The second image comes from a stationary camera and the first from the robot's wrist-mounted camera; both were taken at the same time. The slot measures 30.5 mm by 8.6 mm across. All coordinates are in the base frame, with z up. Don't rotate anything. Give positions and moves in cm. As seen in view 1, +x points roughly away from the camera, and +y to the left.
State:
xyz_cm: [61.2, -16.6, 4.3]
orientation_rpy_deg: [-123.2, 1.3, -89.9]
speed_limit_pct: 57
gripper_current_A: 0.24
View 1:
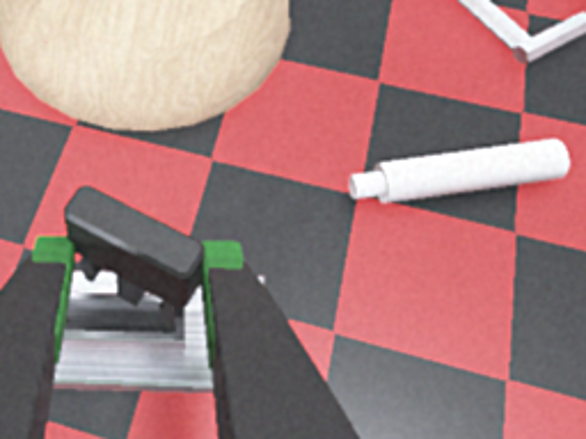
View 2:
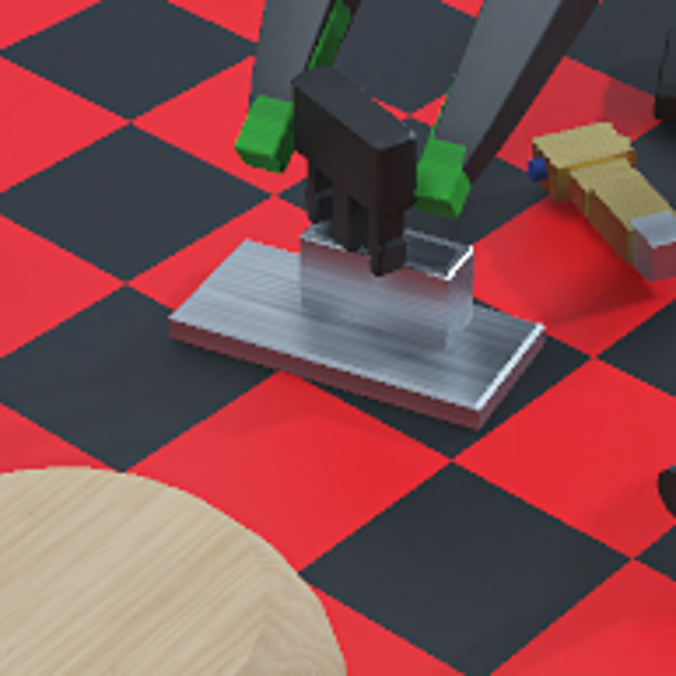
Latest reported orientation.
[-123.2, 1.3, -89.9]
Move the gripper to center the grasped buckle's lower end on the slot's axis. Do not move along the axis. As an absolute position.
[60.6, -16.2, 4.3]
